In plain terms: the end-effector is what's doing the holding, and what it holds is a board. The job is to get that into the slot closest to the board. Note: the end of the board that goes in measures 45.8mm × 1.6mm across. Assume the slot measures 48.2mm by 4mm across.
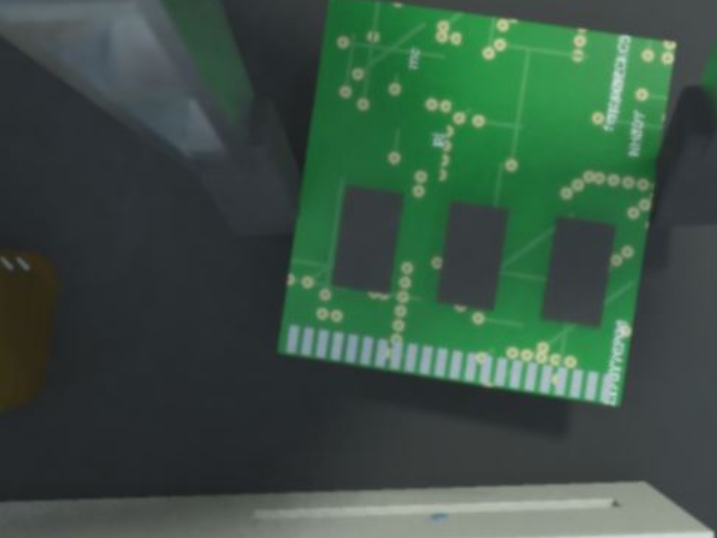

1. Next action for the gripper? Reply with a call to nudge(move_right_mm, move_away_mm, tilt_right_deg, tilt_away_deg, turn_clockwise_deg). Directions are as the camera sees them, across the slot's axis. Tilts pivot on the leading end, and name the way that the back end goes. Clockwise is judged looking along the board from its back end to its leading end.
nudge(-1.6, -0.2, -10, 2, -6)
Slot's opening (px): (437, 508)
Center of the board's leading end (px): (447, 379)
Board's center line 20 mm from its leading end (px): (469, 230)
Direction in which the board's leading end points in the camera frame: [-0.15, 0.99, 0.02]
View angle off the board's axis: 81.9 degrees
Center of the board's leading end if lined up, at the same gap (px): (435, 379)
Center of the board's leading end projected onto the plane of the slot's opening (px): (449, 508)
